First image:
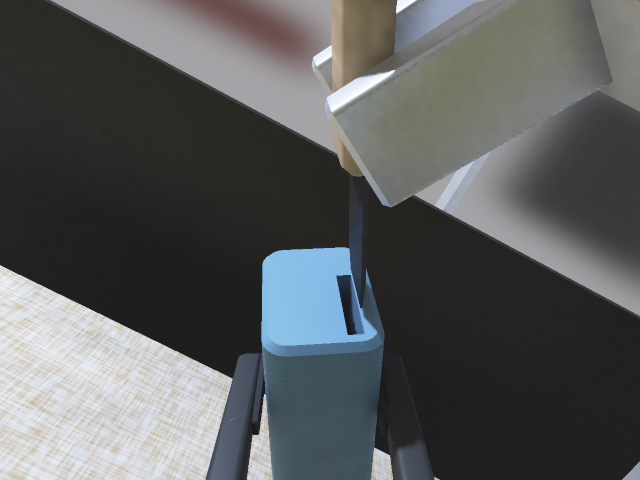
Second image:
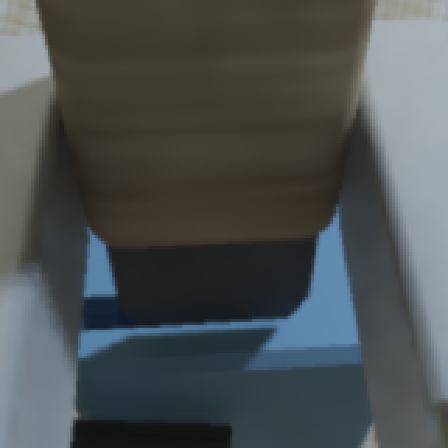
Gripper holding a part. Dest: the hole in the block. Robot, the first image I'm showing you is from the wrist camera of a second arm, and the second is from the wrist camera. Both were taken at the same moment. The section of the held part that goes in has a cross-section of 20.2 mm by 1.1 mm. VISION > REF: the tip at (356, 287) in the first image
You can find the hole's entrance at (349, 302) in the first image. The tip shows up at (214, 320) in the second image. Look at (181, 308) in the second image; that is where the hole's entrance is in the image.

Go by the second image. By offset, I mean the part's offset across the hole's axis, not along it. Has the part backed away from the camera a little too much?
No
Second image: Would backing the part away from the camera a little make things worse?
No
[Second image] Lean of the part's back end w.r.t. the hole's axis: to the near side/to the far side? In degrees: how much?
1.4 deg to the far side
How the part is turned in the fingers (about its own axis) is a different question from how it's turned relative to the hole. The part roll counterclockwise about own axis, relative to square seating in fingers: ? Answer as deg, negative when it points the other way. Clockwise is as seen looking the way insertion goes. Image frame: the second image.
0.0
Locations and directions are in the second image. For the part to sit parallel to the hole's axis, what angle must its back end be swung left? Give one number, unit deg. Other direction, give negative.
+0.4
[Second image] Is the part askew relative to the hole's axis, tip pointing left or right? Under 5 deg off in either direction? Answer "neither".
neither
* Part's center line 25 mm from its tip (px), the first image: (357, 199)
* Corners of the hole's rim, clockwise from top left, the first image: (336, 275), (350, 274), (364, 334), (347, 335)
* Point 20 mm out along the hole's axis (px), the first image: (352, 234)
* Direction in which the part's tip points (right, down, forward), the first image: [0.02, 0.85, 0.53]
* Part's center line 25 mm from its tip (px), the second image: (213, 239)
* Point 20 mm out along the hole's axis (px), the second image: (174, 249)
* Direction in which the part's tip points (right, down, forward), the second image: [-0.05, 0.54, 0.84]
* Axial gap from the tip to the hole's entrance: 2 mm
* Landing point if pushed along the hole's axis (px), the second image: (214, 325)
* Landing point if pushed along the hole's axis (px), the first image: (355, 292)
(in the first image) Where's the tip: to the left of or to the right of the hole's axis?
Right
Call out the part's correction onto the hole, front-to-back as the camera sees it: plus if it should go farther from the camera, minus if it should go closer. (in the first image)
-4 mm
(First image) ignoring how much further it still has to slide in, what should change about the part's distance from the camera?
make it closer
